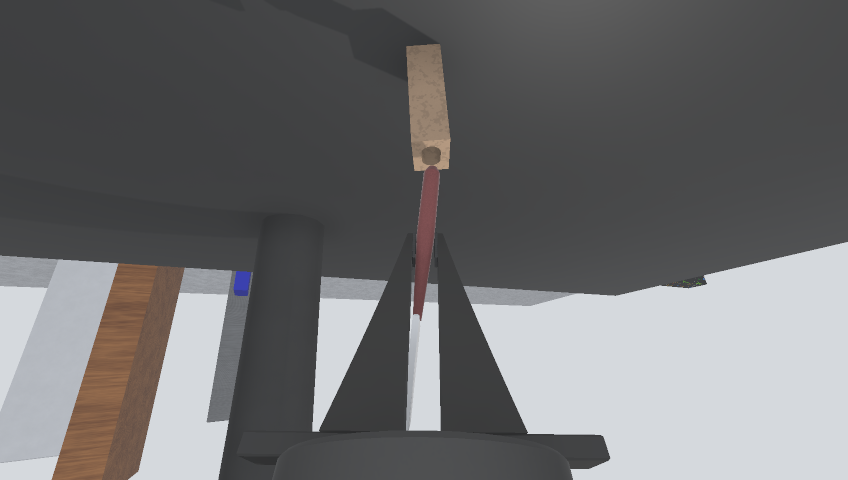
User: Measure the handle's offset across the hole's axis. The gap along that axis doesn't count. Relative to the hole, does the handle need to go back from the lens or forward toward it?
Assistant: Back from the lens, 2.2 mm.
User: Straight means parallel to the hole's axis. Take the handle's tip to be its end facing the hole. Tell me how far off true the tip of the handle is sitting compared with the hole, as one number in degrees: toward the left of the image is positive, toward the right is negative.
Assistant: -9°
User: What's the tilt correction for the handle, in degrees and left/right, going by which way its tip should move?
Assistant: 9° left
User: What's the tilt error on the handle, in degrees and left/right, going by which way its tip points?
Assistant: 9° right
